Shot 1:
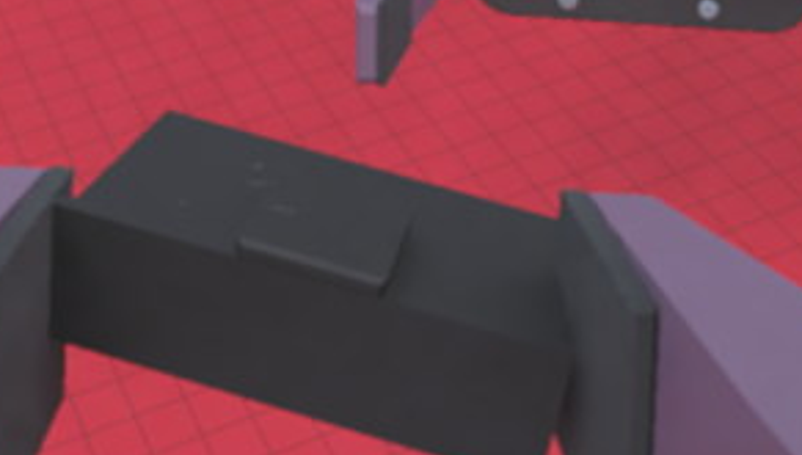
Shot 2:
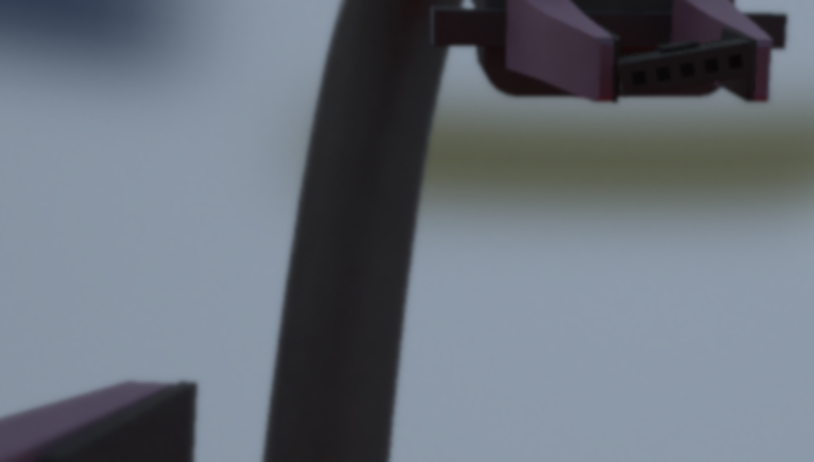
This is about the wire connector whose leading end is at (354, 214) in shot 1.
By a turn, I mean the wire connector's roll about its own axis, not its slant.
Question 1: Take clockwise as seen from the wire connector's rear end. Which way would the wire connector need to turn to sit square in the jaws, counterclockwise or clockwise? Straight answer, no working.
counterclockwise
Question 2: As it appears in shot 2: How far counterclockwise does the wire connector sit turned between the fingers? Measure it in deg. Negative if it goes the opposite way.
10
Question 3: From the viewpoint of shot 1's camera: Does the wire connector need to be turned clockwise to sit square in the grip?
no
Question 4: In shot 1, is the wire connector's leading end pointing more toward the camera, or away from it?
away
